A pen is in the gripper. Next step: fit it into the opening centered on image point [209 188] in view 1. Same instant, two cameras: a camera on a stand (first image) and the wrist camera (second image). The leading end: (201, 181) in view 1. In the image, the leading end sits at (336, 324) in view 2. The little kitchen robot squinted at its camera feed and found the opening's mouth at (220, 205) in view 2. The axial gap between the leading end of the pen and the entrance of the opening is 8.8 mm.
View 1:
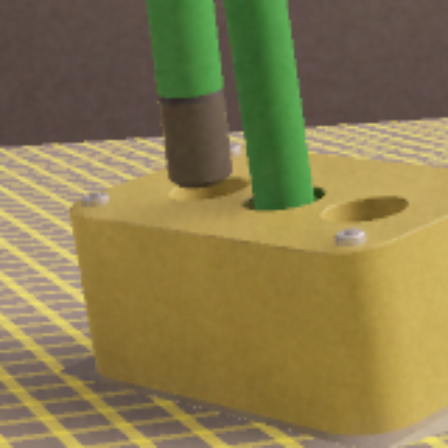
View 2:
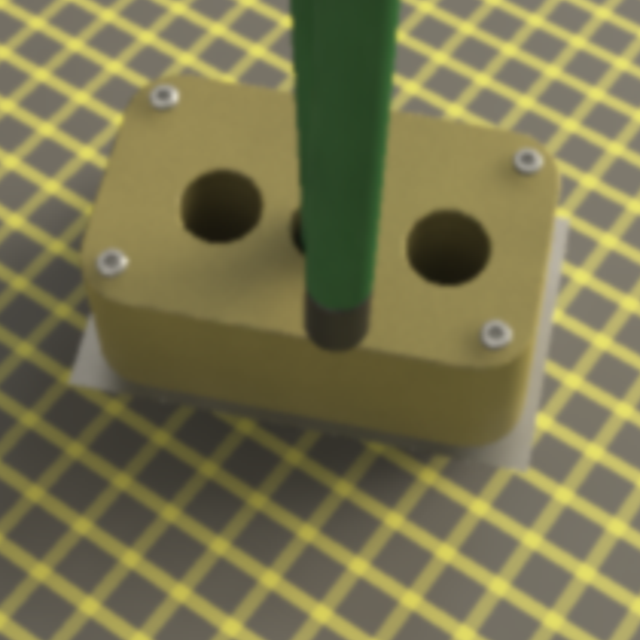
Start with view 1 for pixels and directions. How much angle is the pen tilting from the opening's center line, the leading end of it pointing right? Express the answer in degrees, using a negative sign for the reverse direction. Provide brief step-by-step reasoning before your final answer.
Leading end at (201, 181)
20 mm back along its center line: (185, 44)
If it were straight, that would be at (179, 44)
The difference has a component of 5.0 px right
At about 7.18 px/mm, that's 5.0 / 7.18 = 0.7 mm
Its tail end leans asin(0.7 / 20) = 2° that way, so its leading end points left
Answer: -2

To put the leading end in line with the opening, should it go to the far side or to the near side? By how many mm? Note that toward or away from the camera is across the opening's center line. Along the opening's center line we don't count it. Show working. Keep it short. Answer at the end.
View 1: leading end at (201, 181), opening at (209, 188)
View 2: leading end at (336, 324), opening at (220, 205)
Let g be the gap along the axis, d the offset away from view 1's camera, and s the offset to the right in view 1
s ≈ -1.0 mm
In view 1 it looks 1.2 mm out along the axis: 0.97 g + 0.25 d = 1.2
In view 2 it looks -18.1 mm out along the axis: 0.5 g + 0.75 d + 0.43 s = -18.1
Solving: g = 8.8 mm, d = -29.4 mm
Answer: 29.4 mm to the far side
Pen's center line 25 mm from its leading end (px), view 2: (342, 235)
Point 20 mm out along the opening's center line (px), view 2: (211, 134)
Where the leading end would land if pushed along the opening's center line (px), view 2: (337, 353)
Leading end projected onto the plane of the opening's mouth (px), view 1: (210, 240)
